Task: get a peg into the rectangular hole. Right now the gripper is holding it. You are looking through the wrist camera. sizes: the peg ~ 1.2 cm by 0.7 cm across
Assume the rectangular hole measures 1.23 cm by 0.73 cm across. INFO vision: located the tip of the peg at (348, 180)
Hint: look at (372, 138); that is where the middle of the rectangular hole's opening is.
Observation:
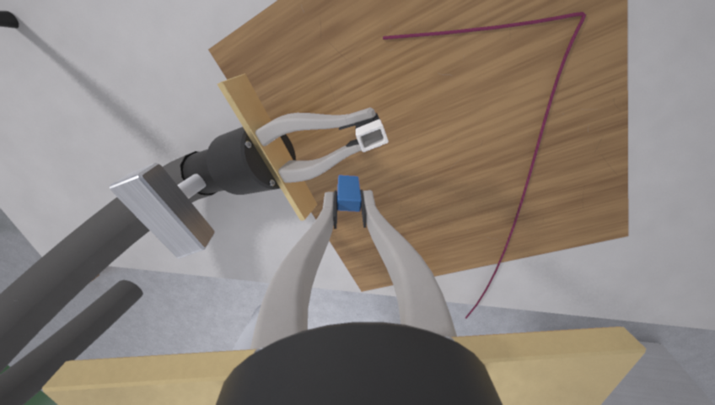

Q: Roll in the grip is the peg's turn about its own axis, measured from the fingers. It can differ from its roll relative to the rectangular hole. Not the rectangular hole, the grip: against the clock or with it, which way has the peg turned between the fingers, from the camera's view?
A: with

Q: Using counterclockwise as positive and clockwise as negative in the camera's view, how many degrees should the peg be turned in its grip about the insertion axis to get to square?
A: +7°

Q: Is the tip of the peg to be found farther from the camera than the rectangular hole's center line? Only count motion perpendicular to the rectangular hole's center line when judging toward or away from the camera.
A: Yes

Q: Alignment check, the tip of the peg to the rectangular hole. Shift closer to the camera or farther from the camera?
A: Closer

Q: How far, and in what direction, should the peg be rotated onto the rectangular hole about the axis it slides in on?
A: 27 degrees counterclockwise

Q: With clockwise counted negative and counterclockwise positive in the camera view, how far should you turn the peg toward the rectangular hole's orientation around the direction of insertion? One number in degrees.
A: +27°

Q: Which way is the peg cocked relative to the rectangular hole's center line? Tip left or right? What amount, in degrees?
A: Left, 1°
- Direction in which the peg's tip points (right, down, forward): [-0.05, -0.48, 0.88]
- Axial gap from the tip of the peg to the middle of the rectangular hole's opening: 3 mm
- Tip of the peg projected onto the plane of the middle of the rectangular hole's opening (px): (348, 178)
